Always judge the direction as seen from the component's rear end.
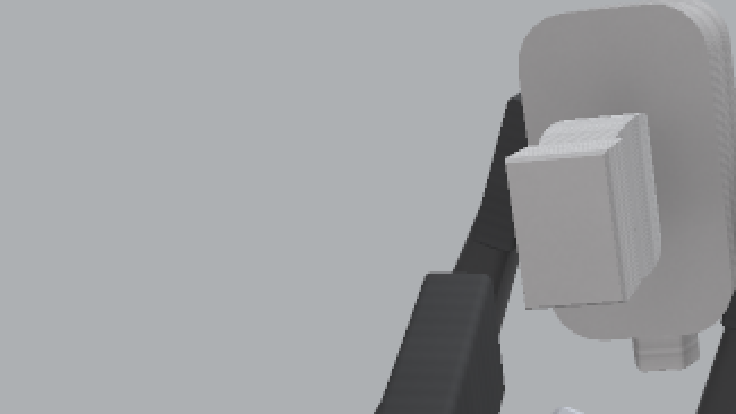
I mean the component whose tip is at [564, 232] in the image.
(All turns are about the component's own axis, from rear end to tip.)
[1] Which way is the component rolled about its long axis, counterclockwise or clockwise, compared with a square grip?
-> Clockwise
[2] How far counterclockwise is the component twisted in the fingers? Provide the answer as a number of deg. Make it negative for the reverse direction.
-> -24
